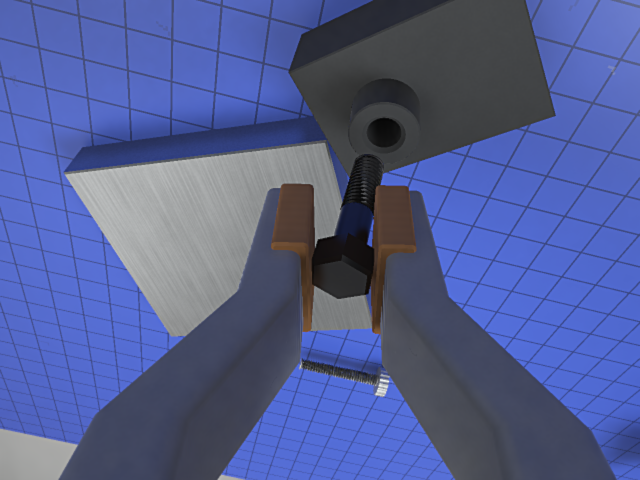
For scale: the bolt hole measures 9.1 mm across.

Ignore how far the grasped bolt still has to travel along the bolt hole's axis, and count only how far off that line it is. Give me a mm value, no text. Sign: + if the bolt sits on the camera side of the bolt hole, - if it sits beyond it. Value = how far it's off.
-2
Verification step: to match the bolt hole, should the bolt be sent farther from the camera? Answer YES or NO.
NO
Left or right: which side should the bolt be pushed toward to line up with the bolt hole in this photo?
right
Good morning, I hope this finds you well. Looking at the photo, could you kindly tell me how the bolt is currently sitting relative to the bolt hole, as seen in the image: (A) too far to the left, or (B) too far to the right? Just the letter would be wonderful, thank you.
A
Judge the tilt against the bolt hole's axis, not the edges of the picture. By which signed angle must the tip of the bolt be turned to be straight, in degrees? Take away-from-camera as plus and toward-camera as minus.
+3°
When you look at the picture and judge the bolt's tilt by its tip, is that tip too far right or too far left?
The tip is too far right.
